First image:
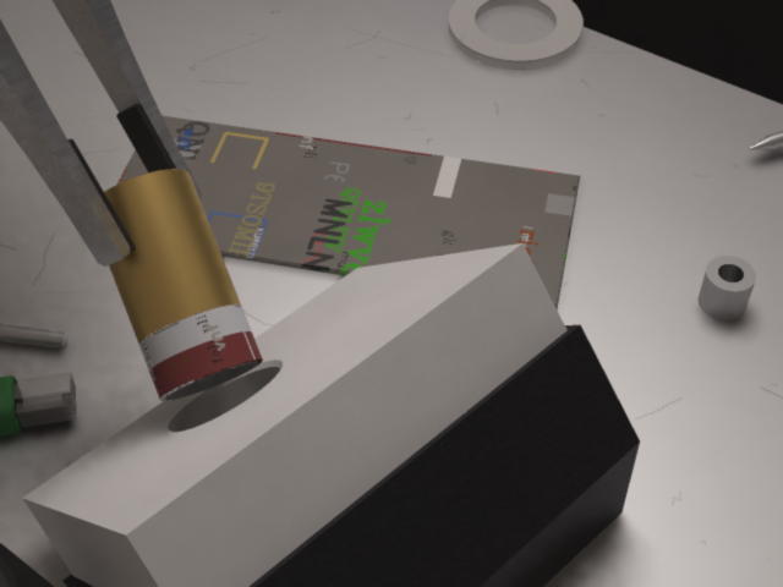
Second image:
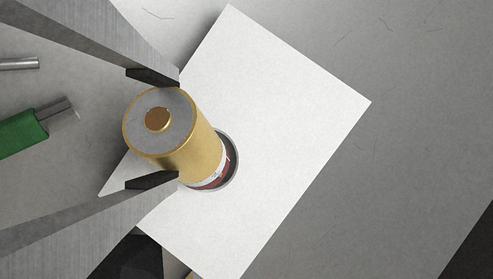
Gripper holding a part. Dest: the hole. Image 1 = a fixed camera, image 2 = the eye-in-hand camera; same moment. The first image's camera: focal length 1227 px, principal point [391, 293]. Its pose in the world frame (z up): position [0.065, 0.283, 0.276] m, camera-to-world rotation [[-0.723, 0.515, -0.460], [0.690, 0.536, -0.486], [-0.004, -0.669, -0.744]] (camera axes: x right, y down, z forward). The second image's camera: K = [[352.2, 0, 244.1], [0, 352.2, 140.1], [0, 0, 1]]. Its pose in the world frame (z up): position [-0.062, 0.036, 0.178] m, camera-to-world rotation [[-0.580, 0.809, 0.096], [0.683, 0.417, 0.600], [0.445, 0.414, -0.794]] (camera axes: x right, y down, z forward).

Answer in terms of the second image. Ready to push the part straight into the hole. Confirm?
No. Swing the part's rear end 3° to the right and 21° toward the bottom of the picture, pivoting on its tip. Then slide it straight in.
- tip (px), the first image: [212, 381]
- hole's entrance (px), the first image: [225, 395]
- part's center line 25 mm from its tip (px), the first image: [175, 285]
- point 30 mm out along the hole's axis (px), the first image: [161, 287]
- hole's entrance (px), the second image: [205, 159]
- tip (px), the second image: [202, 162]
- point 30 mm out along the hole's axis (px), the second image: [187, 165]
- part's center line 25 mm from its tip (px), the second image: [184, 144]
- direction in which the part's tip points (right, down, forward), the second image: [0.18, 0.33, 0.93]
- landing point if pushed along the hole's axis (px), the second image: [204, 161]
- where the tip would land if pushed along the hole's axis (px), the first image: [222, 397]
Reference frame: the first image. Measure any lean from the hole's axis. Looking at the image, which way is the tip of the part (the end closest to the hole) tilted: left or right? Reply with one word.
left
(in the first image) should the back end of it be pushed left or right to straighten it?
left
